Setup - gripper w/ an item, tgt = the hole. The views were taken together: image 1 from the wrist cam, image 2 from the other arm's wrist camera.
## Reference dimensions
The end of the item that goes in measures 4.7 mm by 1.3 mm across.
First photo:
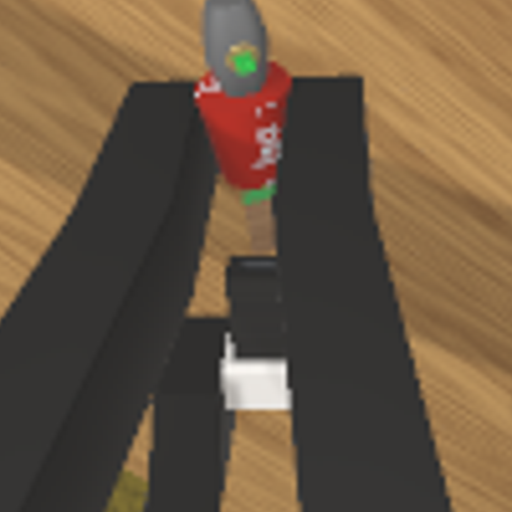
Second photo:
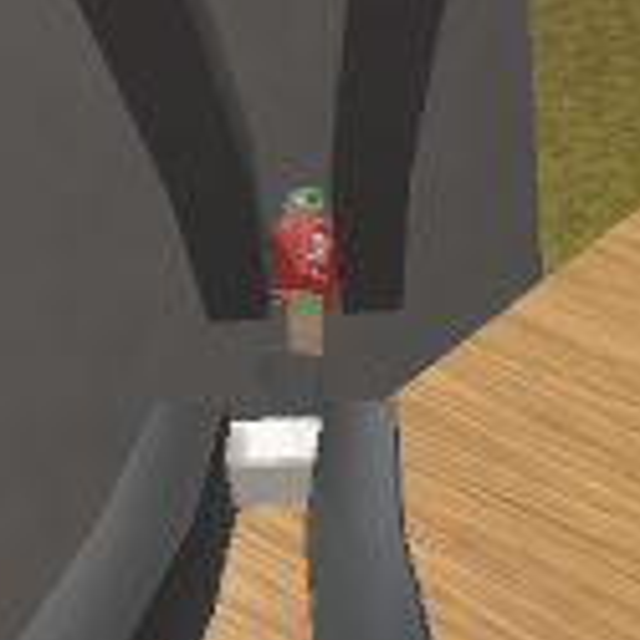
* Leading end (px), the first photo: (269, 248)
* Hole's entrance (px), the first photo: (258, 266)
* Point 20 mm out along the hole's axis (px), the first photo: (246, 146)
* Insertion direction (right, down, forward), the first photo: [-0.02, 0.84, 0.54]
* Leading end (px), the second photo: (303, 356)
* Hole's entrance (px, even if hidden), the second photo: (289, 369)
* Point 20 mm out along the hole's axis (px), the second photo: (298, 290)
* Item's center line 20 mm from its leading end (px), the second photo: (304, 272)
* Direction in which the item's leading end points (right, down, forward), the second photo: [0.10, 0.66, -0.75]
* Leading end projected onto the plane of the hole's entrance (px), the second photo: (302, 369)
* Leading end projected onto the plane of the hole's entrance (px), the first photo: (271, 266)
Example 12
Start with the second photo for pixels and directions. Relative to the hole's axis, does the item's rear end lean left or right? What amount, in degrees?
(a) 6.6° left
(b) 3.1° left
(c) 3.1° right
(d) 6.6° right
b
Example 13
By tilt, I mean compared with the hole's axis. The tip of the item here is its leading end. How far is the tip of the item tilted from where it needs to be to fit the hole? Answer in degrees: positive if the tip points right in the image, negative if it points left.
+3.1°
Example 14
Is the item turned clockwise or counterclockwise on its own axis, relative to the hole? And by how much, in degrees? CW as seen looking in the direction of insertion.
Hard to tell from this view: somewhere between 15.0° counterclockwise and 59.0° counterclockwise. I'd look again from closer, or from another side.
